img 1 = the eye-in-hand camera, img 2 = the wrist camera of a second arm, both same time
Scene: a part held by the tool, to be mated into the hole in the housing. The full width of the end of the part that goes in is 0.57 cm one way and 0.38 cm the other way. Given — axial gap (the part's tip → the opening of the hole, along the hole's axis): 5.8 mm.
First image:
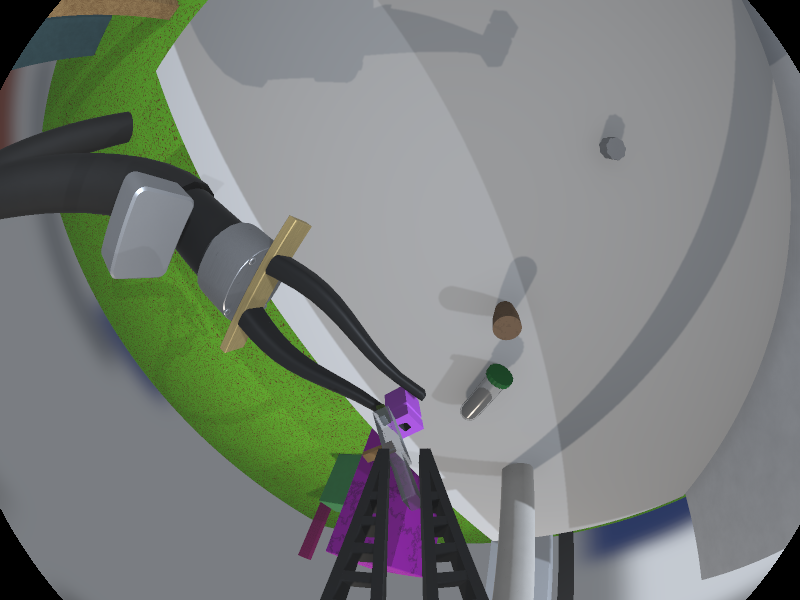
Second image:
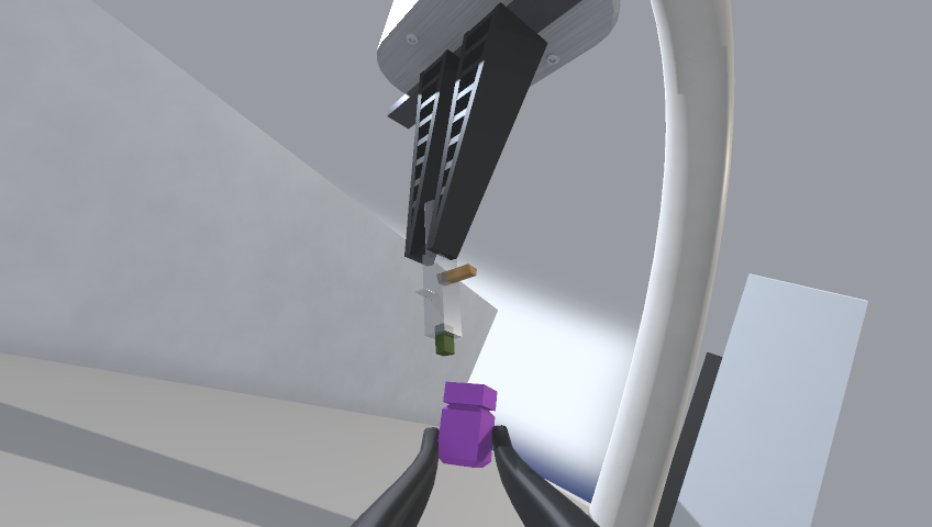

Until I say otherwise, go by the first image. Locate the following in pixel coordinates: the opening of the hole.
(405, 426)
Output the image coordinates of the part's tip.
(381, 408)
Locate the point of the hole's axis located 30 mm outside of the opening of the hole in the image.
(411, 476)
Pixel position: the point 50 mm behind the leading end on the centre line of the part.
(413, 501)
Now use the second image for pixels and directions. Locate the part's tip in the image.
(444, 353)
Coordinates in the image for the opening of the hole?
(472, 386)
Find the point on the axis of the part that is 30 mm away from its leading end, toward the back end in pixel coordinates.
(440, 261)
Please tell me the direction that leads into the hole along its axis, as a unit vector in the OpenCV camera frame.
[-0.12, 0.92, -0.36]
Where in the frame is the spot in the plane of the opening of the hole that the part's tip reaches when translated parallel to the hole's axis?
(441, 374)
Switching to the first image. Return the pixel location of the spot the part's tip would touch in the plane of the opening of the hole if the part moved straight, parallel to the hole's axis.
(381, 399)
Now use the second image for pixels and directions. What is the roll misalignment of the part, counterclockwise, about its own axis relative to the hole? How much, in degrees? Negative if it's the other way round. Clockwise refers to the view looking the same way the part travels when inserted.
-14
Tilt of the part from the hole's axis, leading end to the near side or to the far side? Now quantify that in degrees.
near side, 5°
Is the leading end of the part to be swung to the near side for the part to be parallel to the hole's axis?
no
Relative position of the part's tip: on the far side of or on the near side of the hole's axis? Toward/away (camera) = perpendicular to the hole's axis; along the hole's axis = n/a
near side
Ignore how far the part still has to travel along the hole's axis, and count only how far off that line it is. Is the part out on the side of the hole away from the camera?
No
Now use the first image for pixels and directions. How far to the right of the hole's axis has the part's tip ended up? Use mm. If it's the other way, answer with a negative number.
-10.2
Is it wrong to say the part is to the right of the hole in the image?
Yes
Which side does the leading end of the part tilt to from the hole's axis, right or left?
left
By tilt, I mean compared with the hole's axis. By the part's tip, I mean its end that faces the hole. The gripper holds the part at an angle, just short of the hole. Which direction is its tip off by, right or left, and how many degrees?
Left, 10 degrees
